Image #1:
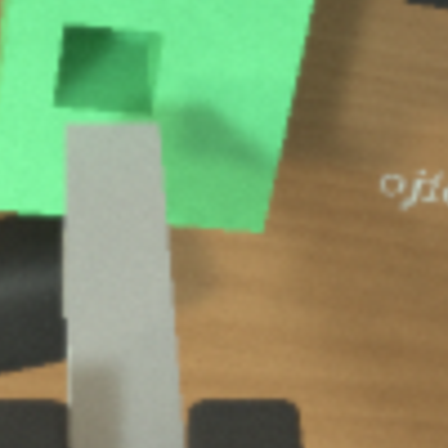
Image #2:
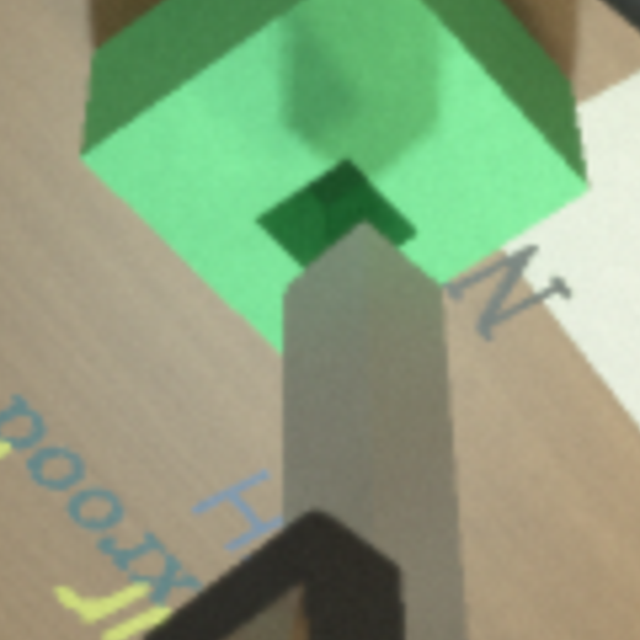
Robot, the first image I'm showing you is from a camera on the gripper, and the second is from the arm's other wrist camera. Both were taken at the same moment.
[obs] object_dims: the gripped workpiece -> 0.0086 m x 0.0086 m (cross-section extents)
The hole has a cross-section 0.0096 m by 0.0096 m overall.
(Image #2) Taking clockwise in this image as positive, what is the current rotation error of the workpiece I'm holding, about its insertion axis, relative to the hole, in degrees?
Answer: -6°
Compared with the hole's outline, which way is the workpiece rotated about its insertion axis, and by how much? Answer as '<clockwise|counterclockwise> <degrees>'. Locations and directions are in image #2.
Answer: counterclockwise 6
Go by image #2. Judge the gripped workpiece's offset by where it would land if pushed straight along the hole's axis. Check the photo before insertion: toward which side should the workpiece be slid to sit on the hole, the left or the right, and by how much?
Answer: The left, 1.9 mm
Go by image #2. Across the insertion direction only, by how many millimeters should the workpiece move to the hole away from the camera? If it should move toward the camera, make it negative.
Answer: +1.9 mm
